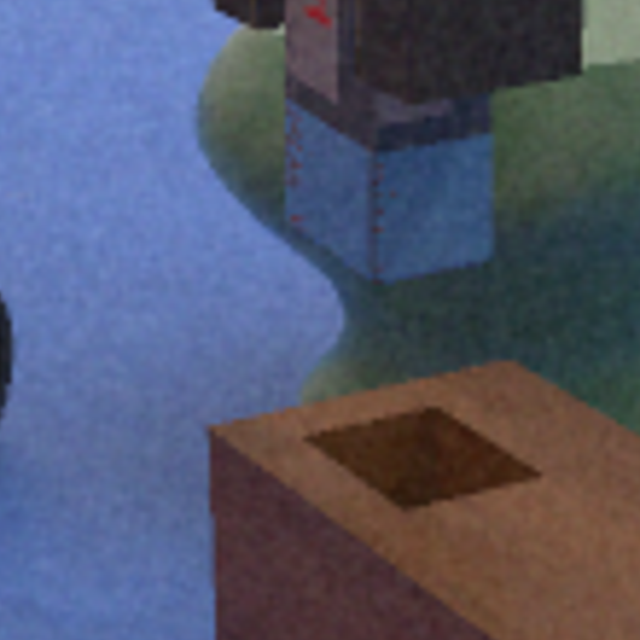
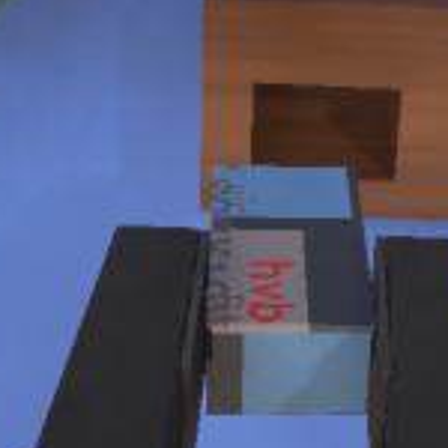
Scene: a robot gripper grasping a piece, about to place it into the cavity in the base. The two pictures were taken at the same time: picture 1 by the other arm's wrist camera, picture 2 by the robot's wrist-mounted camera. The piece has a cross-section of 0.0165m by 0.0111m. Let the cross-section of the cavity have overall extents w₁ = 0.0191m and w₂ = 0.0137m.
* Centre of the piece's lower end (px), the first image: (386, 244)
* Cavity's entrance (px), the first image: (420, 456)
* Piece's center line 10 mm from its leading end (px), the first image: (386, 134)
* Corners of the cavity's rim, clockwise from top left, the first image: (299, 436), (436, 405), (546, 476), (404, 511)
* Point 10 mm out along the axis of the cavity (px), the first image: (418, 346)
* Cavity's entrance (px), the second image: (325, 132)
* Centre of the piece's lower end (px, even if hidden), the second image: (283, 204)
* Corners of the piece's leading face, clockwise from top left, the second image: (218, 167), (350, 169), (345, 241), (216, 239)
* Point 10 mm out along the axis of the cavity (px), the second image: (324, 171)
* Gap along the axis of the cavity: 17.8 mm
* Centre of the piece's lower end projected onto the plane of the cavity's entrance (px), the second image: (287, 133)
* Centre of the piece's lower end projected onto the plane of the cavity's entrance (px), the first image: (391, 438)
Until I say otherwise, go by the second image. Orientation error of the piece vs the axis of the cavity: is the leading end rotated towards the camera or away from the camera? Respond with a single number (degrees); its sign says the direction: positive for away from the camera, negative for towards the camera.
0
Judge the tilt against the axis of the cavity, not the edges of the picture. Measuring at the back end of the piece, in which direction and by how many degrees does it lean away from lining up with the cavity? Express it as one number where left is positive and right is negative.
-3°
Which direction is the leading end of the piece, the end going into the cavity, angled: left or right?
left
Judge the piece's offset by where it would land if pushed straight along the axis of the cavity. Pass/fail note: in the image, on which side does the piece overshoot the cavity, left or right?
Left
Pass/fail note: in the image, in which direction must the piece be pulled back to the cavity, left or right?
Right
